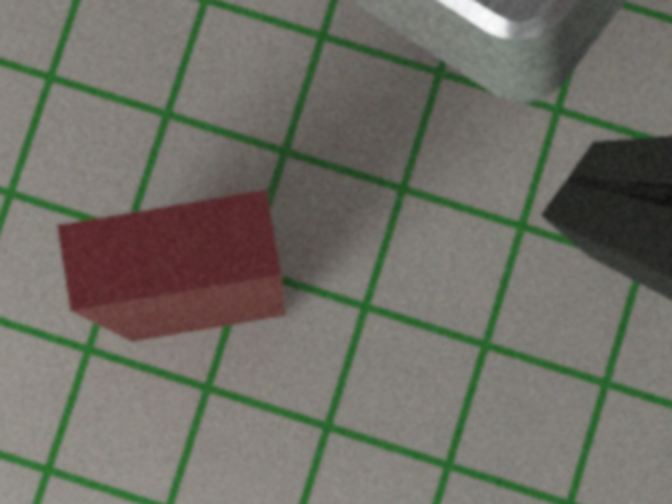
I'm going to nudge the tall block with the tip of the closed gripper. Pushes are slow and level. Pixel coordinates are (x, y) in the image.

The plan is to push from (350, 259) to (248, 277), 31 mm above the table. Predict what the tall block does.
It slides along with almost no turn.
